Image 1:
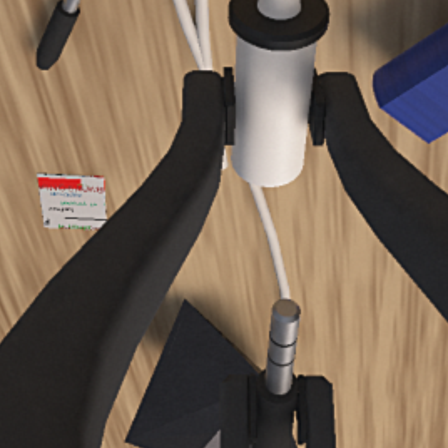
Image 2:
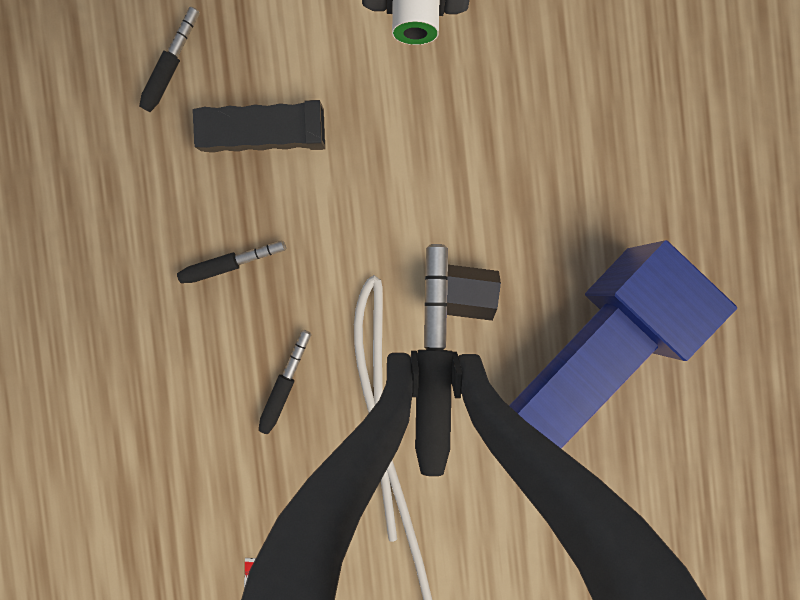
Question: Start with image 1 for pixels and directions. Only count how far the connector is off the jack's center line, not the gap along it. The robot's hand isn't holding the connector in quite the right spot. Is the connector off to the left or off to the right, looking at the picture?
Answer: It's off to the right.
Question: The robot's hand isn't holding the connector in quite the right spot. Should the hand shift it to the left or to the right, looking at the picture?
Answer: It should shift it to the left.
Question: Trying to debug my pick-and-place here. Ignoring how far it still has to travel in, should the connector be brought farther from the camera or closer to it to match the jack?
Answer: Closer
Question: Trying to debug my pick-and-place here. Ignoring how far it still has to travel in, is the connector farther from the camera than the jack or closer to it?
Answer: Farther
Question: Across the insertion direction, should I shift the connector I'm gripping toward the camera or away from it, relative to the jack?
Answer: I should shift it toward the camera.
